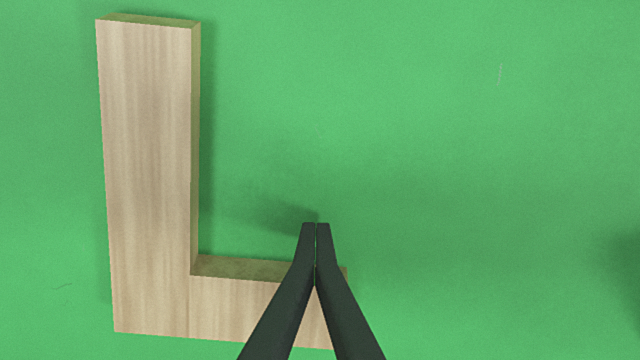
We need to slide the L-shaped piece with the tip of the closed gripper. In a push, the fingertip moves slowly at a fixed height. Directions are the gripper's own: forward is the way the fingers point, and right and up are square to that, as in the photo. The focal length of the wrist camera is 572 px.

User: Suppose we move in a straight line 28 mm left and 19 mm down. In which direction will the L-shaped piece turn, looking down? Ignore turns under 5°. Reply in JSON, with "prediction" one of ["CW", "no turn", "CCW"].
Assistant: {"prediction": "CW"}
